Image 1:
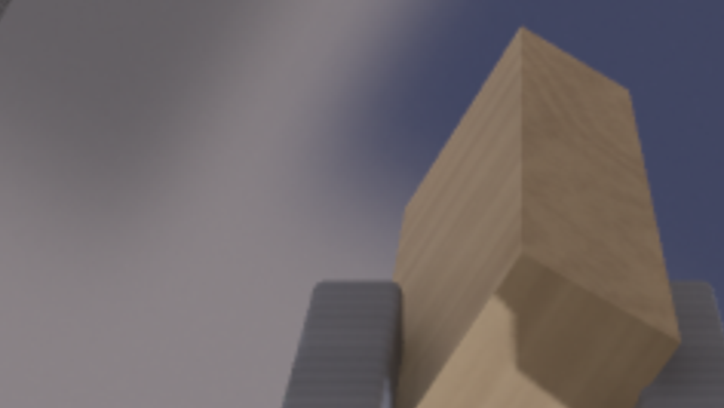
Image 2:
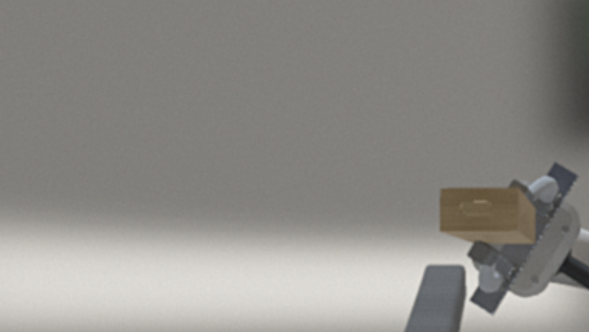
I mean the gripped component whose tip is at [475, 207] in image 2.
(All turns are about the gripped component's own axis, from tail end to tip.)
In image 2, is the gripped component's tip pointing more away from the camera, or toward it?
toward
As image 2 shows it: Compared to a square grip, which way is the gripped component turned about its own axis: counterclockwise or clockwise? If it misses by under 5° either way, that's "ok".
counterclockwise
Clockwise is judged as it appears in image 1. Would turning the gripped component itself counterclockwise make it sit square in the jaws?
yes
